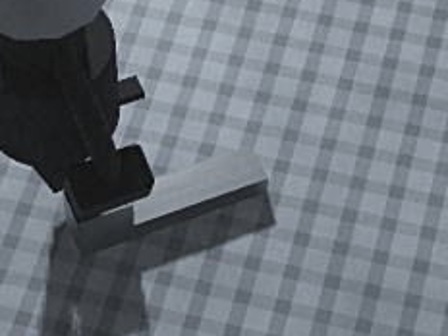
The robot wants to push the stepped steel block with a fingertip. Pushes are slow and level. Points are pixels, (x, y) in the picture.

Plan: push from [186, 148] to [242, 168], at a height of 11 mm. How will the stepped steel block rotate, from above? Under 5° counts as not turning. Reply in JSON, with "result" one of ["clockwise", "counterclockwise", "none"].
{"result": "clockwise"}

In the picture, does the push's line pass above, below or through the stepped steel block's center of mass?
Above it

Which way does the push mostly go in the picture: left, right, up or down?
right
